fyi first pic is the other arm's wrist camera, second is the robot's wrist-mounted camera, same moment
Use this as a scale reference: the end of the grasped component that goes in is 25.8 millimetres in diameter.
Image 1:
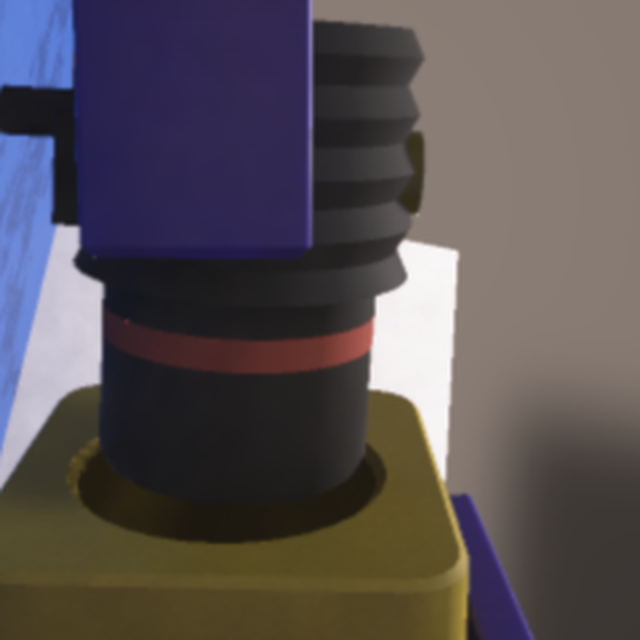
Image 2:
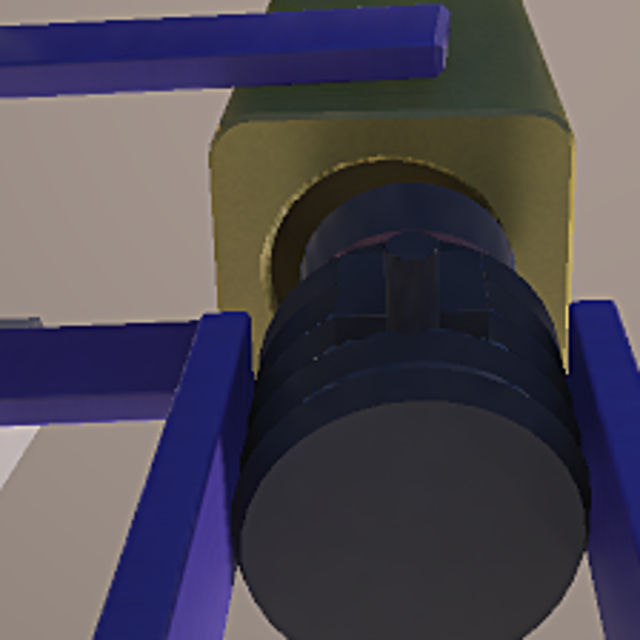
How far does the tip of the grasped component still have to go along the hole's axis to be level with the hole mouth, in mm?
0.6 mm
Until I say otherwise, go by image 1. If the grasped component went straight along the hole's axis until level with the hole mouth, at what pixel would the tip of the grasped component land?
[232, 454]
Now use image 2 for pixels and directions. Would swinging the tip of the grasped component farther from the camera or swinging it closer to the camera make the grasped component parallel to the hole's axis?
farther
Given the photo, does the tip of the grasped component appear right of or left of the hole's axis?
right
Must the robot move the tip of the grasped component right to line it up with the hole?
no
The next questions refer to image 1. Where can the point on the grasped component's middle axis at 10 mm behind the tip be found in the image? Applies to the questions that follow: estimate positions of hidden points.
[237, 349]
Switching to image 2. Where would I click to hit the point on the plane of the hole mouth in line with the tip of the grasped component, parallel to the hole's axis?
[408, 271]
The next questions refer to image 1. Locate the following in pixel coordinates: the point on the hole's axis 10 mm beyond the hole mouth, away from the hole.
[229, 364]
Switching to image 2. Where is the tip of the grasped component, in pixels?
[408, 273]
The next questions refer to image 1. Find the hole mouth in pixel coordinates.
[228, 465]
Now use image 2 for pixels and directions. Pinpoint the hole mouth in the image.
[386, 270]
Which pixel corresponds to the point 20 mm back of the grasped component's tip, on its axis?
[411, 381]
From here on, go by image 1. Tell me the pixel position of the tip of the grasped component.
[232, 448]
